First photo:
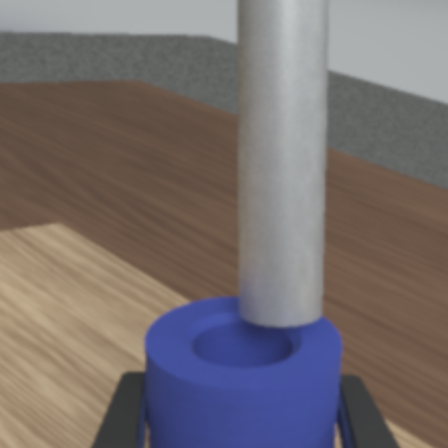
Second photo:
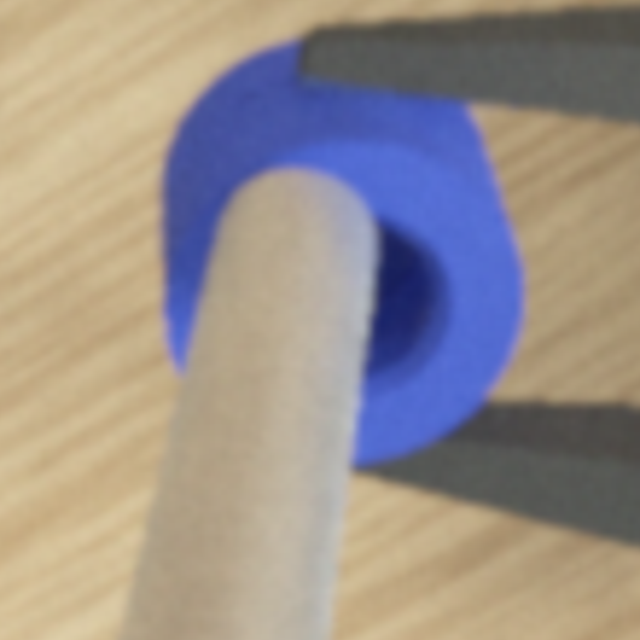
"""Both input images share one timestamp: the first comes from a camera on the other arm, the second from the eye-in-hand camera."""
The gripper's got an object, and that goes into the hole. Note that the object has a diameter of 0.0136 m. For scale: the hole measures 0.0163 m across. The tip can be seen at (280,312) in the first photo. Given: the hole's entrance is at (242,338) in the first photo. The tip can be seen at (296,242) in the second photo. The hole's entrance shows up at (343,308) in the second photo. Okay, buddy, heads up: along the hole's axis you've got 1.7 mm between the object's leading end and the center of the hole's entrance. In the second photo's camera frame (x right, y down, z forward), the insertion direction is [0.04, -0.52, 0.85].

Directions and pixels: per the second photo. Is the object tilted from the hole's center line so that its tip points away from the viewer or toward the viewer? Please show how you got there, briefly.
If it were straight, the object would be seen about 26° from end-on
It's seen about 25° from end-on
Its back end leans 26 - 25 = 1° toward the viewer, so its tip points away from the viewer
So: Away
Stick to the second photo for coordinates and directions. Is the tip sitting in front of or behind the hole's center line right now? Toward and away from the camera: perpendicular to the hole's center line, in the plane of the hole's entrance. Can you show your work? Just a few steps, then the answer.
The second photo: tip at (296,242), hole at (343,308)
The first photo: tip at (280,312), hole at (242,338)
Let g be the gap along the axis, d the offset away from the second photo's camera, and s the offset to the right in the second photo
s ≈ -3.1 mm
In the second photo it looks -6.3 mm out along the axis: 0.46 g + 0.89 d + 0.01 s = -6.3
In the first photo it looks 4.3 mm out along the axis: 0.88 g - 0.18 d - 0.44 s = 4.3
Solving: g = 1.7 mm, d = -7.9 mm
So: In front
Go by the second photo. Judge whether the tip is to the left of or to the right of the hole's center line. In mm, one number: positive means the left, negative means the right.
3.1
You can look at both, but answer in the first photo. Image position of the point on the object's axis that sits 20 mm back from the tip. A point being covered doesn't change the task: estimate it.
(281,192)
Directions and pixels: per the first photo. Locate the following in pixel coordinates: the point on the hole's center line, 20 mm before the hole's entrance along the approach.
(244,221)
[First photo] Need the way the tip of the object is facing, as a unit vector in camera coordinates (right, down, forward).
[0.03, 0.95, 0.32]
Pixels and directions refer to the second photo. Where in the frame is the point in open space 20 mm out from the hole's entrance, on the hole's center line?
(362,419)
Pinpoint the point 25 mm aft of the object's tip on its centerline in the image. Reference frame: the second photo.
(271,376)
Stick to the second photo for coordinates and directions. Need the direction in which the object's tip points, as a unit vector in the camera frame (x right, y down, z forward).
[0.18, -0.51, 0.84]
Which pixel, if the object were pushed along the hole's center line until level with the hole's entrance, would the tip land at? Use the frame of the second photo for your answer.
(295,233)
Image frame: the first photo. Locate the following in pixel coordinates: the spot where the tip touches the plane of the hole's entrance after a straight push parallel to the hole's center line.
(280,322)
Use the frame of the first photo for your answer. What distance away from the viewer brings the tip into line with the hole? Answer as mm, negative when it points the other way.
-6.0
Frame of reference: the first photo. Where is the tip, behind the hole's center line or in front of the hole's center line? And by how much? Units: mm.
6.0 mm behind
